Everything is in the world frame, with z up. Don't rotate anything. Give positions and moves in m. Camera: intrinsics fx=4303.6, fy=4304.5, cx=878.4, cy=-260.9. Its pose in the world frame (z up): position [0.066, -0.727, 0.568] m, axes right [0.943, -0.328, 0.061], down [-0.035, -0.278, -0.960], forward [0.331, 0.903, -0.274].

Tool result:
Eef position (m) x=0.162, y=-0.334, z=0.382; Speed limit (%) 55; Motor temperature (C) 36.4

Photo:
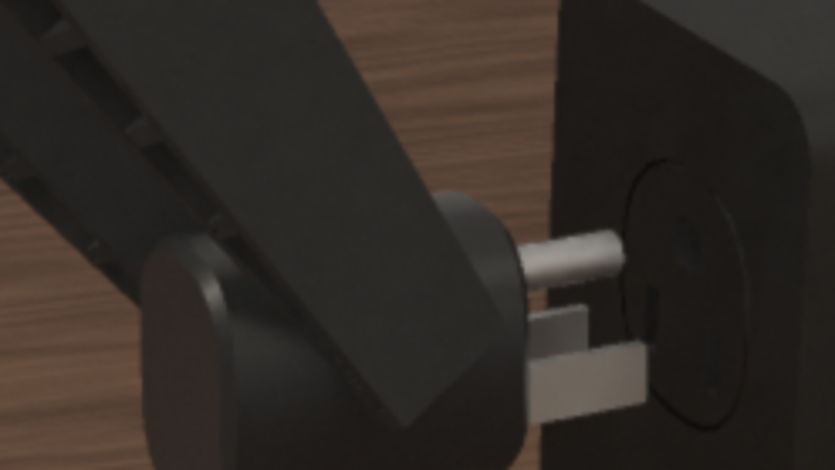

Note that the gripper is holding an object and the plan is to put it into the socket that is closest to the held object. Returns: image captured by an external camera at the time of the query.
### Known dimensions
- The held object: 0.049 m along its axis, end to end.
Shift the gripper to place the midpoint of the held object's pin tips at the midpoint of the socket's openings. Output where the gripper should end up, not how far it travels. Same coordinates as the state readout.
x=0.171, y=-0.330, z=0.381

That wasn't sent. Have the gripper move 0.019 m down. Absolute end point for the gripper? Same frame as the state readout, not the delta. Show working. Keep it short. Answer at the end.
Now at x=0.162, y=-0.334, z=0.382
Move by x=0.000, y=0.000, z=-0.019
x: 0.162 + 0.000 = 0.162
y: -0.334 + 0.000 = -0.334
z: 0.382 - 0.019 = 0.363
Answer: x=0.162, y=-0.334, z=0.363
